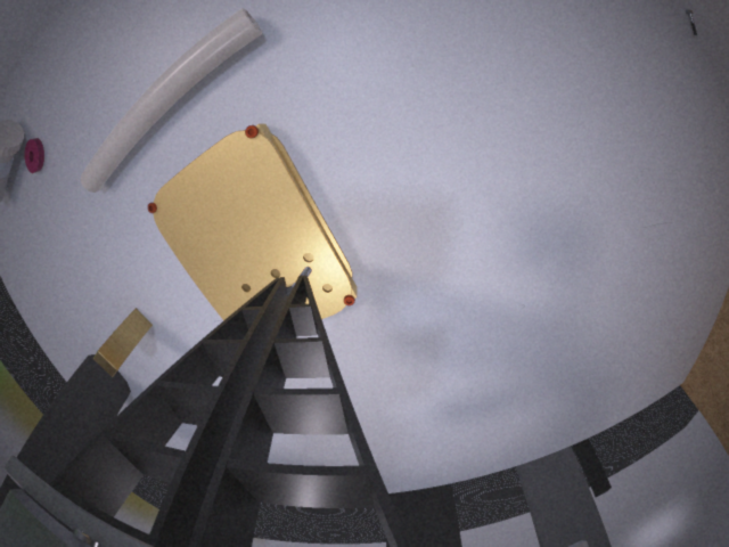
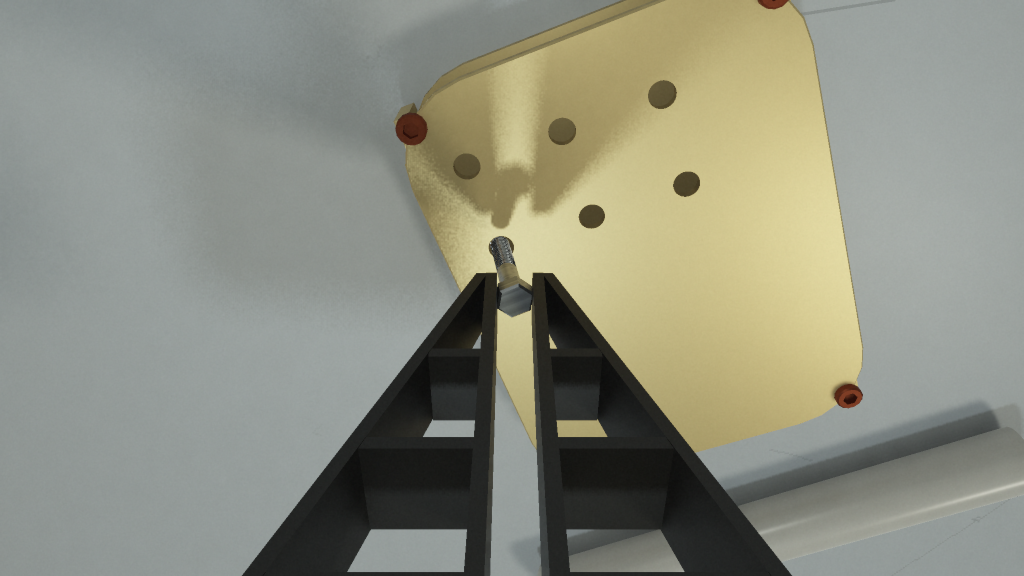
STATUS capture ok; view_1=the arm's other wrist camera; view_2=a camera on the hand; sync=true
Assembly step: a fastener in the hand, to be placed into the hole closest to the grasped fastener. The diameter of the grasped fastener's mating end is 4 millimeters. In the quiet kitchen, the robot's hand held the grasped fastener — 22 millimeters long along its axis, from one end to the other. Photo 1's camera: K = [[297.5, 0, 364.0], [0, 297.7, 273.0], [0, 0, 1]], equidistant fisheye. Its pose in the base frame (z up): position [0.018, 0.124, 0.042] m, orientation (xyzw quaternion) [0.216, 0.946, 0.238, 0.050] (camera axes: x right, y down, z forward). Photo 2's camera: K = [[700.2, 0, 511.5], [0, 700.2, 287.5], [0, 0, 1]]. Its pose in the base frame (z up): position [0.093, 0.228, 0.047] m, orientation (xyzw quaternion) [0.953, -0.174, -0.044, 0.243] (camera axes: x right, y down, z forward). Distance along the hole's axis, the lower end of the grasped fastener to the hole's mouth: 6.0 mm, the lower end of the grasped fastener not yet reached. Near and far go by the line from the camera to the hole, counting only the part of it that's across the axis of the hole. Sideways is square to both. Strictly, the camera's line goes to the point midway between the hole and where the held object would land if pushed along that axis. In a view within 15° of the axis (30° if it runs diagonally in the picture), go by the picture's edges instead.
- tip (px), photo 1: (308, 269)
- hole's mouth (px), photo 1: (308, 257)
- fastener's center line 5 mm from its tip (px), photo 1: (305, 274)
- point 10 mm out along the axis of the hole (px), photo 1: (305, 267)
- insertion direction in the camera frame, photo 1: [-0.01, -0.47, 0.88]
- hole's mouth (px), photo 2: (501, 247)
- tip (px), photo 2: (499, 244)
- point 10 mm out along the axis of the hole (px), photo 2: (500, 268)
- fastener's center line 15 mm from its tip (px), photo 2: (509, 281)
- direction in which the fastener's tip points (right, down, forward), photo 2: [-0.14, -0.51, 0.85]
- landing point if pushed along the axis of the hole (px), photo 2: (500, 232)
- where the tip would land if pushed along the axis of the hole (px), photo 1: (310, 264)
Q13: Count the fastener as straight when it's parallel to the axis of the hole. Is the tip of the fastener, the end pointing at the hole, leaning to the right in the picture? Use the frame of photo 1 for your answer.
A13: Yes
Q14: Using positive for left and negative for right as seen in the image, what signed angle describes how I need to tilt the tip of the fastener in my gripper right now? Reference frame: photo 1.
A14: 8.2°
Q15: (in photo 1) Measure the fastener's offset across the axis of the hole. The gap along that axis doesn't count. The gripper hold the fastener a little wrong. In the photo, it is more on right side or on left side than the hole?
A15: Right side
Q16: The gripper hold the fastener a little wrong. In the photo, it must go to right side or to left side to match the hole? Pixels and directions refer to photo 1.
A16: Left side
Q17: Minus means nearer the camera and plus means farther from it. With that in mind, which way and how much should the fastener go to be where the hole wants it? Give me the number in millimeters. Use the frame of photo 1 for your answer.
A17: -3.1 mm
